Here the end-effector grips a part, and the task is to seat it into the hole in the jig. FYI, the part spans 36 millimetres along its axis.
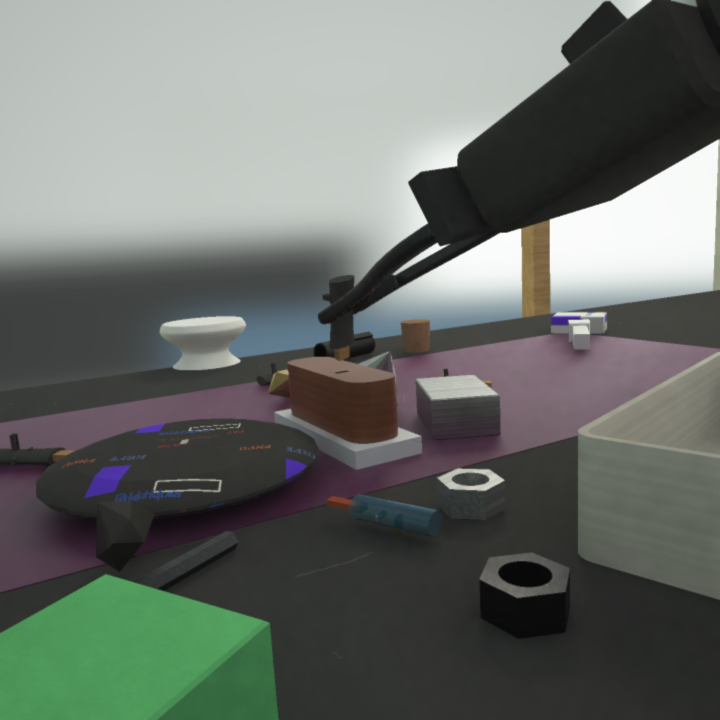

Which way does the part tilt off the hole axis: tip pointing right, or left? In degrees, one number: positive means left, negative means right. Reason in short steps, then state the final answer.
Tip at (342,358)
30 mm back along its center line: (341,293)
If it were straight, that would be at (337,290)
The difference has a component of 3.9 px right
At about 2.34 px/mm, that's 3.9 / 2.34 = 1.7 mm
Its tail end leans asin(1.7 / 30) = 3° that way, so its tip points left
Answer: 3
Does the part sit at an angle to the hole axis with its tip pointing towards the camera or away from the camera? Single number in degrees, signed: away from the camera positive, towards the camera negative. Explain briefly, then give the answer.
If it were straight, the part would be seen about 80° from end-on
It's seen about 67° from end-on
Its tail end leans 80 - 67 = 13° towards the camera, so its tip points away from the camera
Answer: 13
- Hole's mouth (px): (341,372)
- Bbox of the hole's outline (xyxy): [333, 370, 349, 373]
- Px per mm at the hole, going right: 2.3
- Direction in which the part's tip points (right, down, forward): [-0.01, 0.92, 0.40]
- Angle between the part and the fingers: 54°
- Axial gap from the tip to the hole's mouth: 6.3 mm
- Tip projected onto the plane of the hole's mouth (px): (342,372)
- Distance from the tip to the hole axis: 1.3 mm
